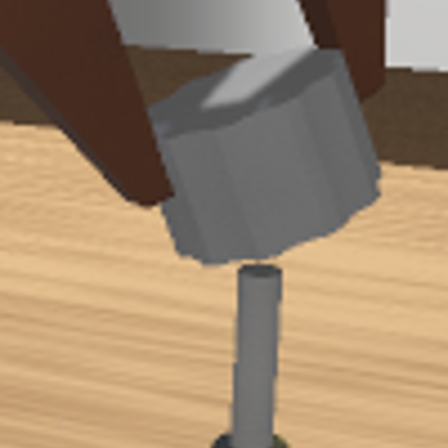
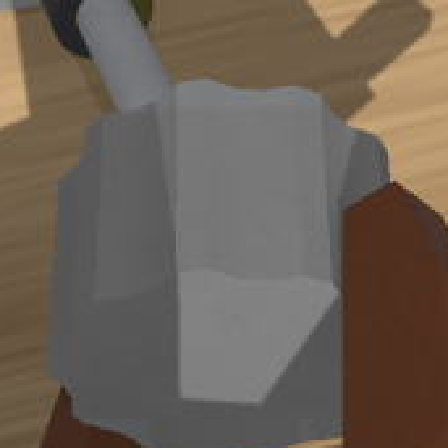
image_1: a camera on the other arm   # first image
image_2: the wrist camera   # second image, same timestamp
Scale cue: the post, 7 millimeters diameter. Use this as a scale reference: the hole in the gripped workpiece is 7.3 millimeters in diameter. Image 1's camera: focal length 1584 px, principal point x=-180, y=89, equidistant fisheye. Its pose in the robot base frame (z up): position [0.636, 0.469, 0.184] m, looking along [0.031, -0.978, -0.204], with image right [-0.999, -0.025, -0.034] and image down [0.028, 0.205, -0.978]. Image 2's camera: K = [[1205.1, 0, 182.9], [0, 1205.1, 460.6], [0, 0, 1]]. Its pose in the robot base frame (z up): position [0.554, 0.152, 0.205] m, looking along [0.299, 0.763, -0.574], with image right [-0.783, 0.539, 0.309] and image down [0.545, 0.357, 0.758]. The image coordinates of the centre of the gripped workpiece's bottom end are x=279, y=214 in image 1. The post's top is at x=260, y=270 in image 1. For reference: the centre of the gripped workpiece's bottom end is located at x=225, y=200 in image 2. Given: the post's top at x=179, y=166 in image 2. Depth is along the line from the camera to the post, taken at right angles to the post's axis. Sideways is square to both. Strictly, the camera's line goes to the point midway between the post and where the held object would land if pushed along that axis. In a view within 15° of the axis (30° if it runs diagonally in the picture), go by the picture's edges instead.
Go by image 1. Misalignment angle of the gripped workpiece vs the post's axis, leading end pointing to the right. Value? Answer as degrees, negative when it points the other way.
20
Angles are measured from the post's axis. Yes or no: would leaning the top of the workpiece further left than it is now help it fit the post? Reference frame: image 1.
no
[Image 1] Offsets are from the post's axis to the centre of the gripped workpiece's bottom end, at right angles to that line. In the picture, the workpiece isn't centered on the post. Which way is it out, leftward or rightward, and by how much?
Rightward, 2.7 mm
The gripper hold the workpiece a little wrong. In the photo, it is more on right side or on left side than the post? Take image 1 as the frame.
Right side
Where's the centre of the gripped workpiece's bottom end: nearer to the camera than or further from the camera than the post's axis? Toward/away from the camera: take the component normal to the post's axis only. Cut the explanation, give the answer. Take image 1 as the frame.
further
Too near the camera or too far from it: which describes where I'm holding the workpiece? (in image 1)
Too far from it.
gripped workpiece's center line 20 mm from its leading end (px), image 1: x=238, y=97
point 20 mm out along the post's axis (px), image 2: x=241, y=292
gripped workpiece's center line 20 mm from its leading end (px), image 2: x=228, y=367
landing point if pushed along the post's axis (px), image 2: x=198, y=148
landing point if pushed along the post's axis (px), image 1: x=277, y=268
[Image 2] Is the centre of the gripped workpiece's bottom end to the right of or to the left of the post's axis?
right
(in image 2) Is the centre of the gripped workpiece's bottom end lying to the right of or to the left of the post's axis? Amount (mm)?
right, 2.7 mm
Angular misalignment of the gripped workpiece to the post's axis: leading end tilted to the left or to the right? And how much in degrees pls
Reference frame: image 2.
right, 21°
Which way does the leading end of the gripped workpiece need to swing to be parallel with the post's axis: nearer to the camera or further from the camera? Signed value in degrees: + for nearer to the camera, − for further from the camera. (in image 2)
-3
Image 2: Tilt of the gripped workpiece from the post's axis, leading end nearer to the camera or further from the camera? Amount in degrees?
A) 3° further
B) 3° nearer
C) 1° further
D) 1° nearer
B
